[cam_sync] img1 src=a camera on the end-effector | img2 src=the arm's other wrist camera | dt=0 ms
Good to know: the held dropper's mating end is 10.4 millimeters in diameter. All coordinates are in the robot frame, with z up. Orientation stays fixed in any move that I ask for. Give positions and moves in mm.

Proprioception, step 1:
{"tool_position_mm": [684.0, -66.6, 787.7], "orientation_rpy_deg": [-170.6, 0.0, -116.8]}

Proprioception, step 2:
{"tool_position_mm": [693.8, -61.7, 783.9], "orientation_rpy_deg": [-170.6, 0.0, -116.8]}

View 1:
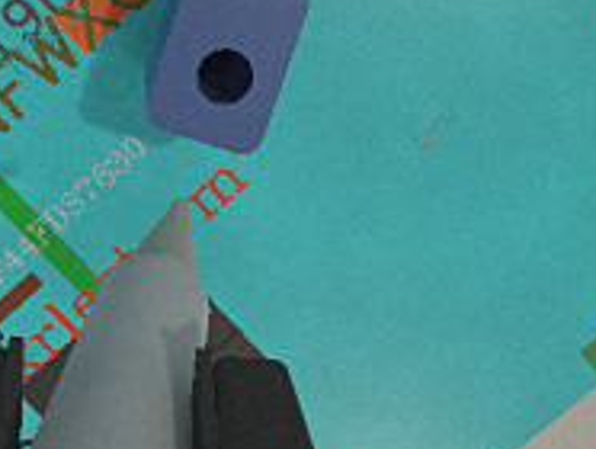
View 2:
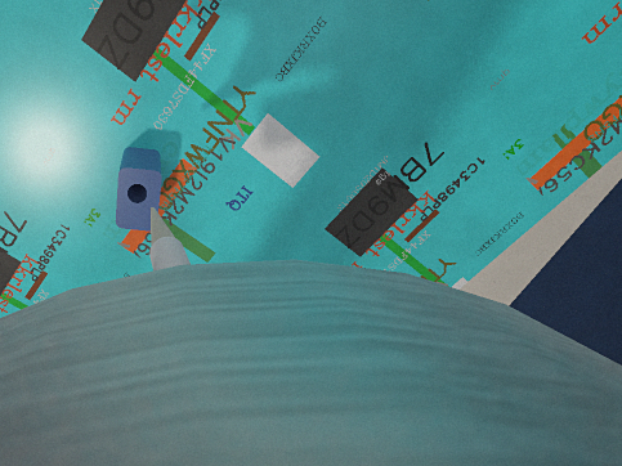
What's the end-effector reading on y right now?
-61.7
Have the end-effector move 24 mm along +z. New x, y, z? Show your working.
Now at [693.8, -61.7, 783.9]
Move by [0.0, 0.0, 24.0]
x: 693.8 + 0.0 = 693.8
y: -61.7 + 0.0 = -61.7
z: 783.9 + 24.0 = 807.9
=> [693.8, -61.7, 807.9]
